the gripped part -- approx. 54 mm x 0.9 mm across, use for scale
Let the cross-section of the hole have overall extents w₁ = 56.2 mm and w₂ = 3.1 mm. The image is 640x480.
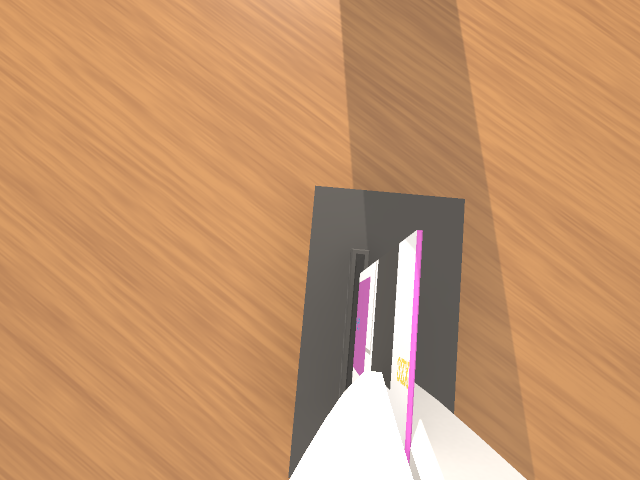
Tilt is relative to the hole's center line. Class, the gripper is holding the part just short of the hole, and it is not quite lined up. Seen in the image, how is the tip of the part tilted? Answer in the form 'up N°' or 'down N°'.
down 2°
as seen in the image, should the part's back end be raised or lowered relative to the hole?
it should be lowered.
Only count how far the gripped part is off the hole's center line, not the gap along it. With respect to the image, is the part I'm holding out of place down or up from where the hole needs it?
down
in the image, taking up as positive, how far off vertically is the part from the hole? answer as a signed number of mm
-6 mm
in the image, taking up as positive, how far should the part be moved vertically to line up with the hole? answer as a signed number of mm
+6 mm
